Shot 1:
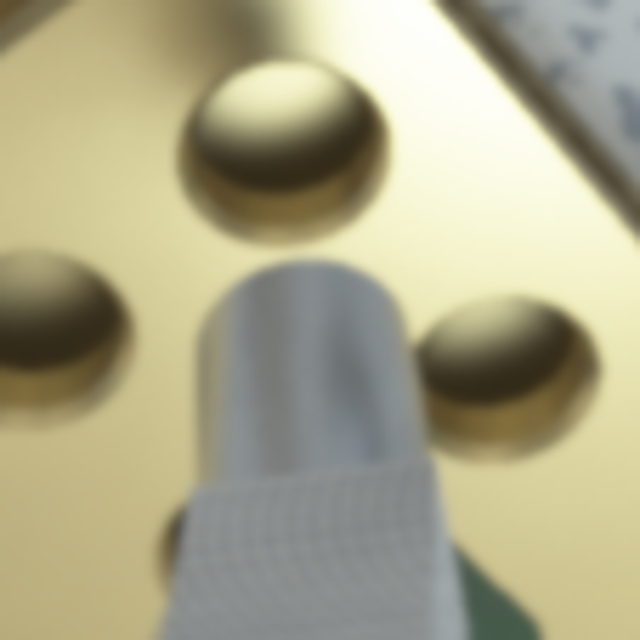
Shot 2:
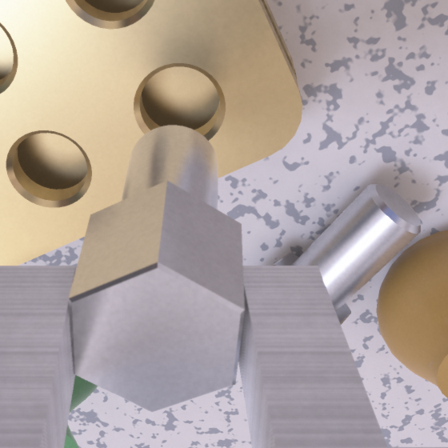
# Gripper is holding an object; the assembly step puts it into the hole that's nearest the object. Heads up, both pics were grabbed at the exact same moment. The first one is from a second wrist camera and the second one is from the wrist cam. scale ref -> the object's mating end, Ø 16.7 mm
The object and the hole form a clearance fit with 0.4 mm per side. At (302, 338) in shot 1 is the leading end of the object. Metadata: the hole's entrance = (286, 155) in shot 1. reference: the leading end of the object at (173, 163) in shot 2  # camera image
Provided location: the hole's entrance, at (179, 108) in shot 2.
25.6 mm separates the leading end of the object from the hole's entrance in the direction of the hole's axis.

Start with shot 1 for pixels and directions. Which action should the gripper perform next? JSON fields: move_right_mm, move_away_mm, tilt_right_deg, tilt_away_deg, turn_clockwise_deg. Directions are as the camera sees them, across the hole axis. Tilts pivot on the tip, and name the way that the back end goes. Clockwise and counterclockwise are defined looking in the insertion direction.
{"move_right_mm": 0.0, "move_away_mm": 0.0, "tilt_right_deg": 0, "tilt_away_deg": 0, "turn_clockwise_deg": 0}
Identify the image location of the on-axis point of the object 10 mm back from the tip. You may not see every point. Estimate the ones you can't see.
(310, 427)
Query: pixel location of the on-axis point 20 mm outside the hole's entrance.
(298, 293)
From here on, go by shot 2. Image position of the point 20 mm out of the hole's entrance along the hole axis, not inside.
(175, 149)
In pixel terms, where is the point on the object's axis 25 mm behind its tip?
(166, 233)
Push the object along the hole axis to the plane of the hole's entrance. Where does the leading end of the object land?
(179, 108)
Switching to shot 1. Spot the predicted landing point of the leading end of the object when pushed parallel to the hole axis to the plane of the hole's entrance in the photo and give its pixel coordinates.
(286, 154)
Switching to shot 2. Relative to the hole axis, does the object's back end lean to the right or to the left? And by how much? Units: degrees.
0 degrees
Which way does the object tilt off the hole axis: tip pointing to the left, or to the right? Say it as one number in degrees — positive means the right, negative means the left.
0
